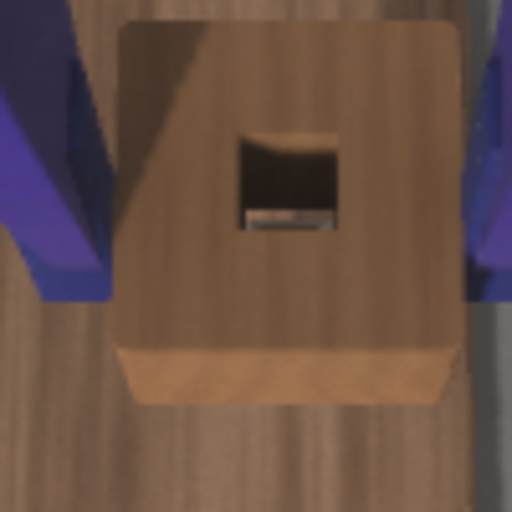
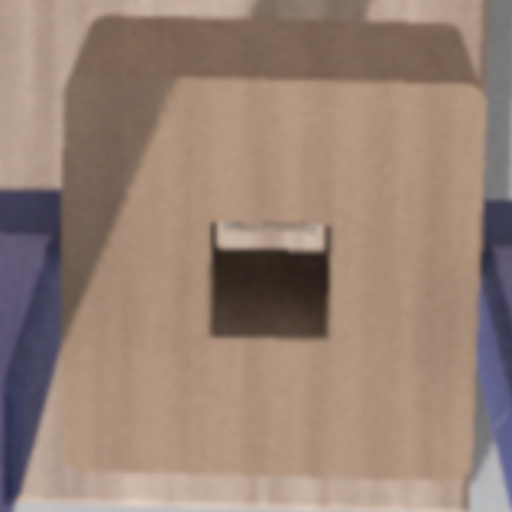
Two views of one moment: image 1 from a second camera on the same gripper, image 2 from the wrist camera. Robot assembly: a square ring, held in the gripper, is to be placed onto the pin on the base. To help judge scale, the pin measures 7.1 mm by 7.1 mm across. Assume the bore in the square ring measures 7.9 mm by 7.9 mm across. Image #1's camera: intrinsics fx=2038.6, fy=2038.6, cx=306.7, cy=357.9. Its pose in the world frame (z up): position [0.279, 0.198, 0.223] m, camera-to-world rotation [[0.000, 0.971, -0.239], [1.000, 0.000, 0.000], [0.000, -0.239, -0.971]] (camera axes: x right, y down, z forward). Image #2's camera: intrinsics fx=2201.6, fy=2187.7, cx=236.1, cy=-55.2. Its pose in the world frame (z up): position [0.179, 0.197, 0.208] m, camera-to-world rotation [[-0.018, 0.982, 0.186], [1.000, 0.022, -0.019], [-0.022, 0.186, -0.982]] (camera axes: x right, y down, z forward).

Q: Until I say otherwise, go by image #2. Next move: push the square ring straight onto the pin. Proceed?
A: Yes. It's lined up and straight, so push it straight on.
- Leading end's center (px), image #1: (289, 253)
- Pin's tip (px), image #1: (289, 256)
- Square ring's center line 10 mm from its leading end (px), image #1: (288, 217)
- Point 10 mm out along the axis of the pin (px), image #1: (288, 222)
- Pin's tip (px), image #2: (271, 189)
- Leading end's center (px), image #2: (271, 197)
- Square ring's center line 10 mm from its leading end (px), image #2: (270, 239)
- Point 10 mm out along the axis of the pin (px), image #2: (270, 231)
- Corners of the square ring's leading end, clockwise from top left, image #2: (88, 13), (463, 22), (450, 376), (86, 366)
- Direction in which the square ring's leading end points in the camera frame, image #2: [0.02, -0.18, 0.98]
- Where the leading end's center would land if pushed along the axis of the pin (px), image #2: (272, 191)
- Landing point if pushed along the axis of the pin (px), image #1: (289, 258)
